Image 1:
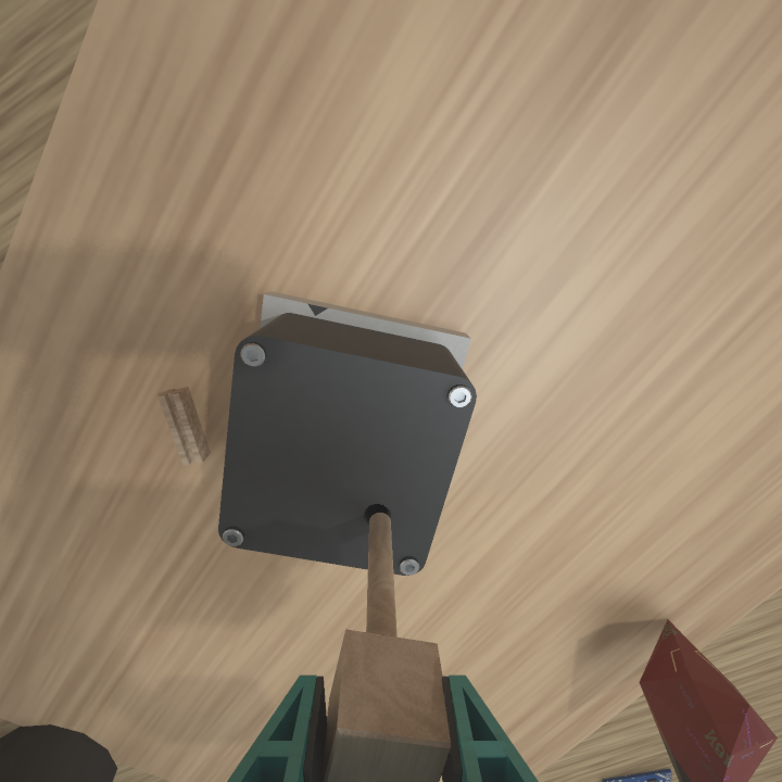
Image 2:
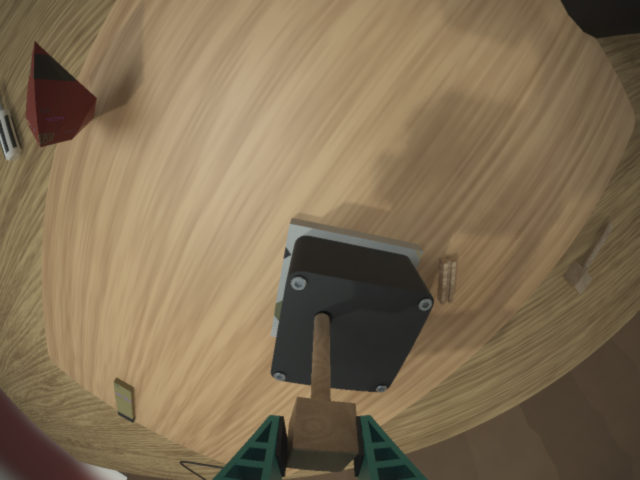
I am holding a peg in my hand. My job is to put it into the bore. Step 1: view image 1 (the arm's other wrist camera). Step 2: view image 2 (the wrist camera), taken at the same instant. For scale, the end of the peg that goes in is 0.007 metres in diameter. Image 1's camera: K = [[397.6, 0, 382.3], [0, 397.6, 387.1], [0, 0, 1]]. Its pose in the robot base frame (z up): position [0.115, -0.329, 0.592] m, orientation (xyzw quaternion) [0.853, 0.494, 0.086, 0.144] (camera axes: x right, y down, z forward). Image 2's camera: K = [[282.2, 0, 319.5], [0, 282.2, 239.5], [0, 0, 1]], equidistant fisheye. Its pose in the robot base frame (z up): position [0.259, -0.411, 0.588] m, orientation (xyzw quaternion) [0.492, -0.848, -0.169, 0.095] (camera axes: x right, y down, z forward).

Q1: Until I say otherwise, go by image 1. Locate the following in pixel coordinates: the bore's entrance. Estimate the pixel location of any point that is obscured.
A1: (377, 515)
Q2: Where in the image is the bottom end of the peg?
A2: (380, 521)
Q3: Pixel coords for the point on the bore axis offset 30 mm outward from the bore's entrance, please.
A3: (376, 588)
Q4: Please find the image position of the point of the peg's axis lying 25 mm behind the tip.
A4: (380, 579)
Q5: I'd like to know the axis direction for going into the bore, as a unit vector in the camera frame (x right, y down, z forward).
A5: [-0.01, -0.33, 0.94]
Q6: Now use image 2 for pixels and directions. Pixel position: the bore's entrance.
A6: (323, 318)
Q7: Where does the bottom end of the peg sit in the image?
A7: (321, 319)
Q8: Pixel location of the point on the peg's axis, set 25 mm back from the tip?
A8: (321, 360)
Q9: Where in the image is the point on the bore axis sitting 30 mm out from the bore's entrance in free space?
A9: (324, 365)
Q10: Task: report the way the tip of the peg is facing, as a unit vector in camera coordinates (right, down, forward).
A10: [0.01, -0.42, 0.91]
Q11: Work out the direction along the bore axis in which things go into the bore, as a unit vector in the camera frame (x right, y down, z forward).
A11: [0.01, -0.38, 0.92]
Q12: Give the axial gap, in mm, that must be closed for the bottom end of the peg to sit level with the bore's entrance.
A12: 2.0 mm
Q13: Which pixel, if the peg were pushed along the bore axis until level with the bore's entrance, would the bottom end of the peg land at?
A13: (321, 316)
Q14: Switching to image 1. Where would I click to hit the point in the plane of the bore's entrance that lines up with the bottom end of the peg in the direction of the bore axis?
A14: (380, 517)
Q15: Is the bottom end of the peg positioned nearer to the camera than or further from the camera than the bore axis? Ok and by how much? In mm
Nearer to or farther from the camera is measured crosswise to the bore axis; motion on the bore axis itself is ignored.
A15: 1.1 mm further
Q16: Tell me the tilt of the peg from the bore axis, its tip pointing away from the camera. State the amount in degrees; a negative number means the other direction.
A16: 3
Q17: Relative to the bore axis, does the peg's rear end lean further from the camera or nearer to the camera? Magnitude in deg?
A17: 3° nearer
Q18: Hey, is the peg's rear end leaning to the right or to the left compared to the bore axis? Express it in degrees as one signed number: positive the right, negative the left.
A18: 0
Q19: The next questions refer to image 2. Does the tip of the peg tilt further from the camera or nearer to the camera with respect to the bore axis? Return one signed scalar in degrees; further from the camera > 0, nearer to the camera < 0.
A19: -3
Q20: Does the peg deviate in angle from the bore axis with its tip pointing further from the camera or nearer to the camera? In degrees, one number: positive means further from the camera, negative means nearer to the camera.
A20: -3
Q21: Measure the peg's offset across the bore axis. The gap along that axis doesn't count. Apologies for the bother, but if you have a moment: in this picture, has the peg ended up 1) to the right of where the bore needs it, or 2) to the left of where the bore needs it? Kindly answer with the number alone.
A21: 2
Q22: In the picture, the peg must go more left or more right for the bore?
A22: More right
